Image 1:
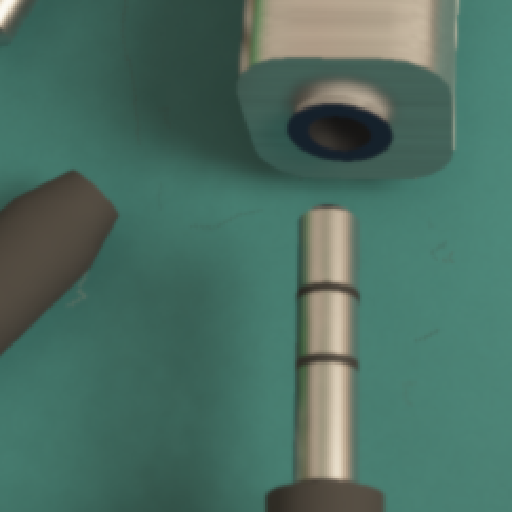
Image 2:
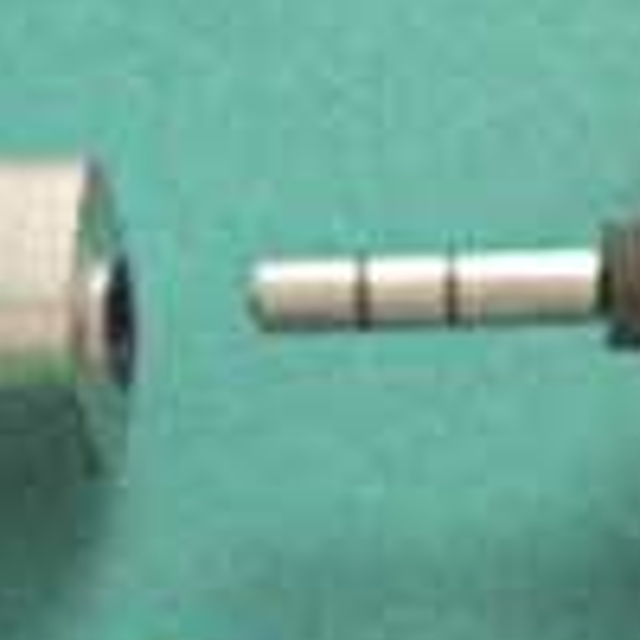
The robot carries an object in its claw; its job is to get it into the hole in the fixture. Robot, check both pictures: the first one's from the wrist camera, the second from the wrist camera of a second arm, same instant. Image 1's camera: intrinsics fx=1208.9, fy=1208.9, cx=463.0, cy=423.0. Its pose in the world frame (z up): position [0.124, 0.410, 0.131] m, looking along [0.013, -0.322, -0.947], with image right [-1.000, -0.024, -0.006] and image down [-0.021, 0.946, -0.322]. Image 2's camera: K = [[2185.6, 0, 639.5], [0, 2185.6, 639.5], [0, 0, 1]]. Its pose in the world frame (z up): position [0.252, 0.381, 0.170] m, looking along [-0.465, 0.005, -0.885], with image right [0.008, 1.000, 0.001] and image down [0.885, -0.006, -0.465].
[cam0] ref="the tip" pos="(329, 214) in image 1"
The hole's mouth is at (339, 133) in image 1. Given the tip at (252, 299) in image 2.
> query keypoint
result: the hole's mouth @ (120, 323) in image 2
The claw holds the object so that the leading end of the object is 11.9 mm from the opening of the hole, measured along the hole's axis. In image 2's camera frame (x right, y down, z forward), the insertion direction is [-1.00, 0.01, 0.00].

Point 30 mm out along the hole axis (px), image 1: (322, 390)
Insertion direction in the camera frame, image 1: [0.02, -0.95, 0.32]
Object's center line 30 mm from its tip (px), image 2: (605, 287)
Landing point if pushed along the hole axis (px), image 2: (112, 300)

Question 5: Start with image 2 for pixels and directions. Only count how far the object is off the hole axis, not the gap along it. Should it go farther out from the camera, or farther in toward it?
Farther out from the camera, 2.8 mm.

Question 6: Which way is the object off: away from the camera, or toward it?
toward

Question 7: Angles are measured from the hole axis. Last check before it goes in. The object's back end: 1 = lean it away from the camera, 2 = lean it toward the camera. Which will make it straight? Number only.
2

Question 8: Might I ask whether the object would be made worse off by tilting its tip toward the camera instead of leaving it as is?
Yes

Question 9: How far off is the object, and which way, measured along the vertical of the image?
2.0 mm toward the top

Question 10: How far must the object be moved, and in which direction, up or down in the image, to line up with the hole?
2.0 mm down
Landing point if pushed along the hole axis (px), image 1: (335, 115)
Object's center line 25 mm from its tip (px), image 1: (326, 446)

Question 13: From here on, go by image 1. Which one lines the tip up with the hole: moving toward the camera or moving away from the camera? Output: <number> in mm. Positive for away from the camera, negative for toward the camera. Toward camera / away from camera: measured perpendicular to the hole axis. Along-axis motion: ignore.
3.4
